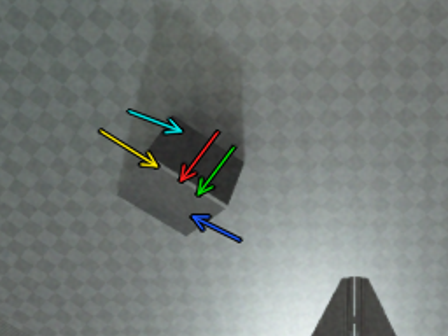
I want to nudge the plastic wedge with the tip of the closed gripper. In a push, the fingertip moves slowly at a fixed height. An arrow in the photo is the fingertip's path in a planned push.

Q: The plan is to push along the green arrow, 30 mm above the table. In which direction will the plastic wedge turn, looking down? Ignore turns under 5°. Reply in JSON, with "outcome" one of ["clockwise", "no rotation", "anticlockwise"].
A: {"outcome": "clockwise"}
